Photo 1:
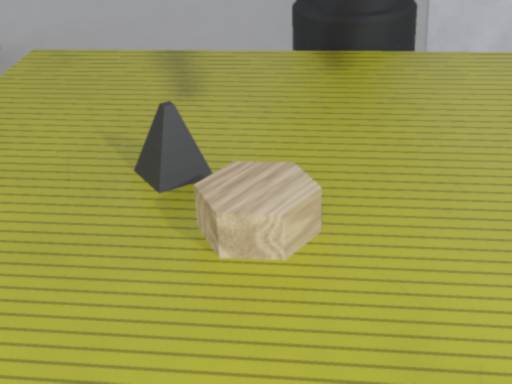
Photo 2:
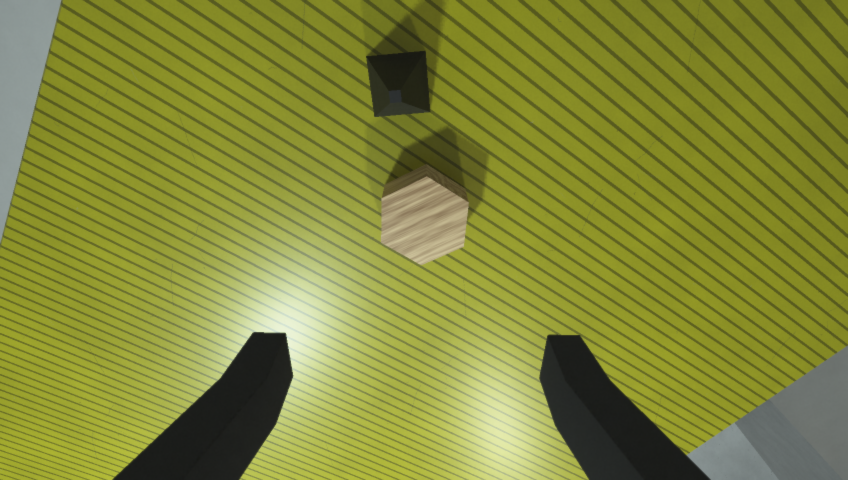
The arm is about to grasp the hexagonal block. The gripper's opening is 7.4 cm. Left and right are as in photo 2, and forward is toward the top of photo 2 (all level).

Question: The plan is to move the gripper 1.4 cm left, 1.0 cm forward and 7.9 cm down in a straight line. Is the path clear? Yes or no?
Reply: Yes
